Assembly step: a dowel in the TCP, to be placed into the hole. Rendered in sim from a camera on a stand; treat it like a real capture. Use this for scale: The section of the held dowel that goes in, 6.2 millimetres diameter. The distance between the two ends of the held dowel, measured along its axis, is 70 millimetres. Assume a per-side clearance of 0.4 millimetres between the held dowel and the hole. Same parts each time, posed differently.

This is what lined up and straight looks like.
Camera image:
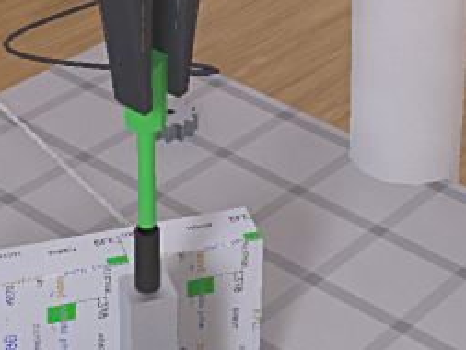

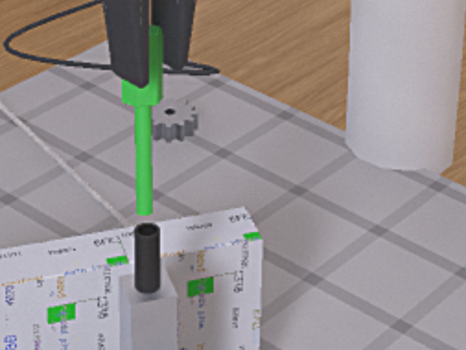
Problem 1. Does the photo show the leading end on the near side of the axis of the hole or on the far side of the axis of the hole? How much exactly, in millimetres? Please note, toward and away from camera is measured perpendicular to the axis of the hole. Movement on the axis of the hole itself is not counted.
far side, 1 mm

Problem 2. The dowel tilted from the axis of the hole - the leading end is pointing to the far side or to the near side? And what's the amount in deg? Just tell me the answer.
near side, 11°

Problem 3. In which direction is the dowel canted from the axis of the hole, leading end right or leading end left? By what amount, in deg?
0°

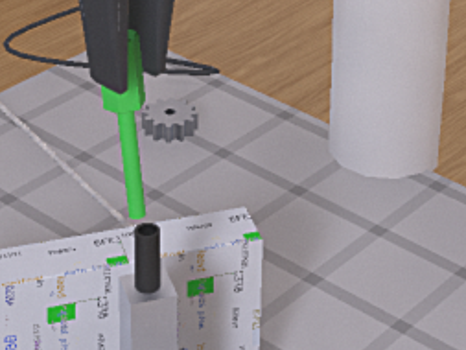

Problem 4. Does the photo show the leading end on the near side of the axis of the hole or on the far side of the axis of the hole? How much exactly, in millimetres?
near side, 4 mm

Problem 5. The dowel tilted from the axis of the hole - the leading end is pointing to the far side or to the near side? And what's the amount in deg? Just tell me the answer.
near side, 8°

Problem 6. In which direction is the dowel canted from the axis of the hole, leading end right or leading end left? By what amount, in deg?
right, 5°
